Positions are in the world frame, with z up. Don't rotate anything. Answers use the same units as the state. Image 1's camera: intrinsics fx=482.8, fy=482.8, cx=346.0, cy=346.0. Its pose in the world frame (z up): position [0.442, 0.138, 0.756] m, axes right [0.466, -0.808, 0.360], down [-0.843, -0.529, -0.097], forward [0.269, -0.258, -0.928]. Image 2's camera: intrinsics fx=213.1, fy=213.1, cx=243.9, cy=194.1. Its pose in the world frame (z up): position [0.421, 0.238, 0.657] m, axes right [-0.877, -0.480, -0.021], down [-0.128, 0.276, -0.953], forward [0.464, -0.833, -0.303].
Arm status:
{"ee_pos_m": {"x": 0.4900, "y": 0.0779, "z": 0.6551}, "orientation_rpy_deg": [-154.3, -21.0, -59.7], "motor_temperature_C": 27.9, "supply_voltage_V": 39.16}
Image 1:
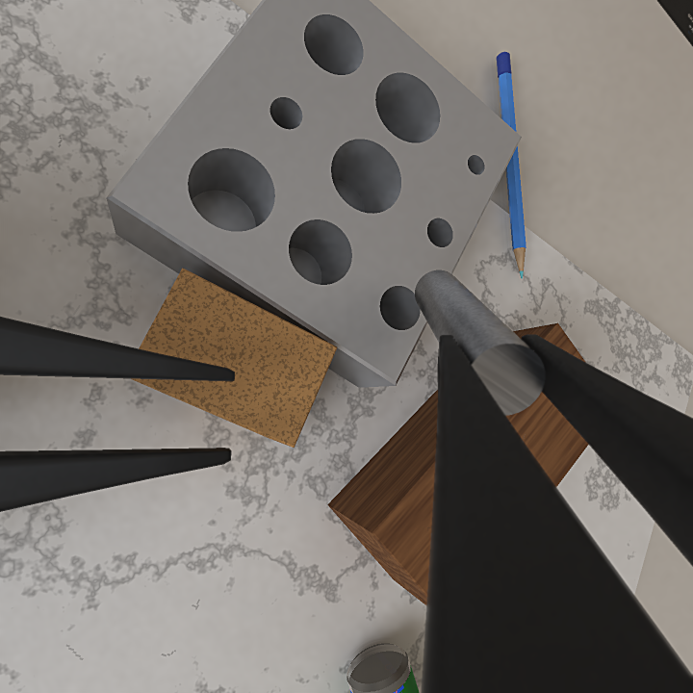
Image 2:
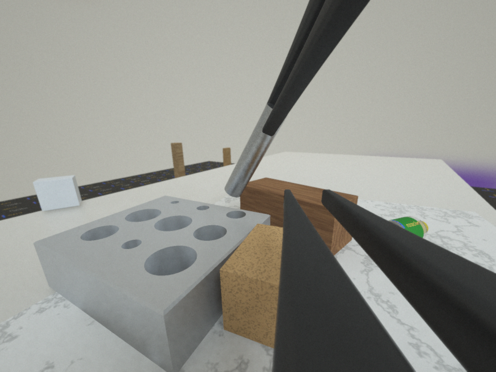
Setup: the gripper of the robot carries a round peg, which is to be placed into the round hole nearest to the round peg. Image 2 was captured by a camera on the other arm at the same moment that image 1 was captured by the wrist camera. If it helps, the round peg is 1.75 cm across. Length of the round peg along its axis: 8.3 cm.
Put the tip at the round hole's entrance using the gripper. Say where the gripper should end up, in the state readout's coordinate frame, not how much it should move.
{"x": 0.4858, "y": 0.0805, "z": 0.6328}

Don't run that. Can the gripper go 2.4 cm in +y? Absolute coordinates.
{"x": 0.4900, "y": 0.1019, "z": 0.6551}

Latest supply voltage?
39.16 V
